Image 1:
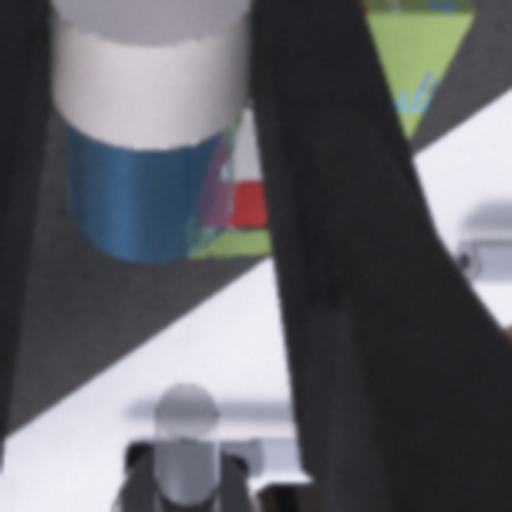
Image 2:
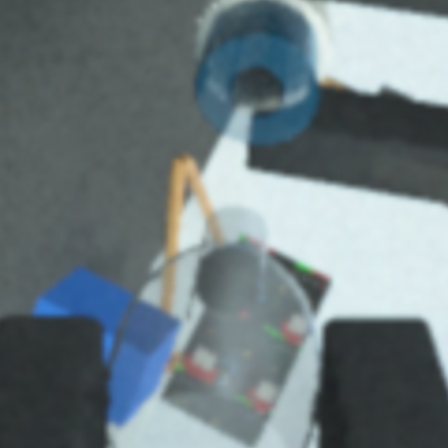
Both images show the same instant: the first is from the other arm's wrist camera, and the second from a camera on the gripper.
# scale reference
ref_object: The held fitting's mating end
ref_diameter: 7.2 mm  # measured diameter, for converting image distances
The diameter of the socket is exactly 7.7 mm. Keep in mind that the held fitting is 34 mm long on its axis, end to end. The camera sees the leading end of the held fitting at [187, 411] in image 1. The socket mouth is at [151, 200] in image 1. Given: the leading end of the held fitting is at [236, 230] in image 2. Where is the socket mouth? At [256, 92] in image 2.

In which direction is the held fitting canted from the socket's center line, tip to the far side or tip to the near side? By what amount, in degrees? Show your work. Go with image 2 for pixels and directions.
If it were straight, the held fitting would be seen about 34° from end-on
It's seen about 35° from end-on
Its rear end leans 35 - 34 = 1° to the far side, so its tip points to the near side
So: 1° to the near side
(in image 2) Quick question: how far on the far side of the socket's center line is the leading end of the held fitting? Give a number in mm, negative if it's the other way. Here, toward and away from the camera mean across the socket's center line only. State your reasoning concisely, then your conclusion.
Image 2: tip at [236, 230], socket at [256, 92]
Image 1: tip at [187, 411], socket at [151, 200]
Let g be the gap along the axis, d the offset away from image 2's camera, and s the offset to the right in image 2
s ≈ -0.1 mm
In image 2 it looks 15.9 mm out along the axis: 0.45 g + 0.89 d = 15.9
In image 1 it looks 20.6 mm out along the axis: 0.76 g - 0.02 d + 0.65 s = 20.6
Solving: g = 27.3 mm, d = 4.1 mm
So: 4.1
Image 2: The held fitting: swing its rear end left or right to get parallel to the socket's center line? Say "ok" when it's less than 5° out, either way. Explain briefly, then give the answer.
Tip at [236, 230]
30 mm back along its center line: [206, 425]
If it were straight, that would be at [209, 424]
The difference has a component of 2.5 px left
At about 11.48 px/mm, that's 2.5 / 11.48 = 0.2 mm
Its rear end leans asin(0.2 / 30) = 0° that way
So: ok
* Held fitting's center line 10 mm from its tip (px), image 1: [186, 482]
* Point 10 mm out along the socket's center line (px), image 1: [151, 281]
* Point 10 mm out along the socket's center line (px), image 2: [251, 127]
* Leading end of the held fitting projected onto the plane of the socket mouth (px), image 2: [251, 117]
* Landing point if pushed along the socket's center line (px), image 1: [189, 198]
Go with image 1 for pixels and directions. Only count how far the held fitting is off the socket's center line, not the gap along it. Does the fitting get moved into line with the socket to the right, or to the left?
left
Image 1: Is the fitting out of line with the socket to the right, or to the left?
right
